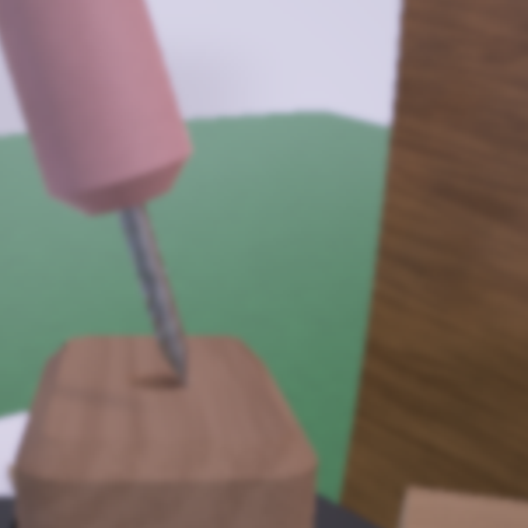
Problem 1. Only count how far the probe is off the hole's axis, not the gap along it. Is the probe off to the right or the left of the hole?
It's off to the right.

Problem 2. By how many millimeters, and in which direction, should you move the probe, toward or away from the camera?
9.1 mm away from the camera

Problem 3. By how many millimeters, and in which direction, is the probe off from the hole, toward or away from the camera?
9.1 mm toward the camera

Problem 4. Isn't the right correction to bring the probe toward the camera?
No

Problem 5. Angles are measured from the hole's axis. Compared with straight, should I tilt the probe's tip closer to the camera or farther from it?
Closer to the camera.

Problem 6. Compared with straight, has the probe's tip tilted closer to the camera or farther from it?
Farther from the camera.

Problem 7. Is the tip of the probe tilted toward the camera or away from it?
away

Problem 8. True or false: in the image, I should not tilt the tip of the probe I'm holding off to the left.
False

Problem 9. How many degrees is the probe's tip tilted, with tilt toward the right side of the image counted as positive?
17°
